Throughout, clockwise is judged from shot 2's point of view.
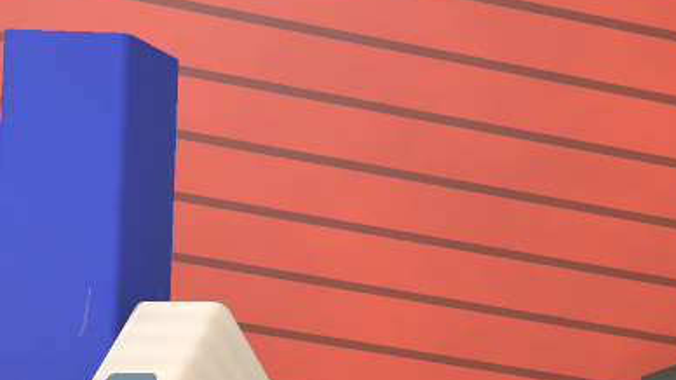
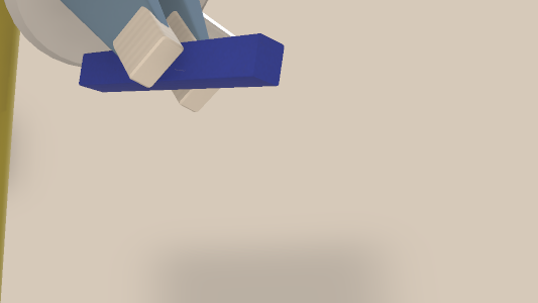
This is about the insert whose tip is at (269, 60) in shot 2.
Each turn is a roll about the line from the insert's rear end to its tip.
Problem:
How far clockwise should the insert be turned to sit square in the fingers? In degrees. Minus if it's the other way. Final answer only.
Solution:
8
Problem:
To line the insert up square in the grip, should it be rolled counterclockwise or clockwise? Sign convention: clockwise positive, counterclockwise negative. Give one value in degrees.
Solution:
8
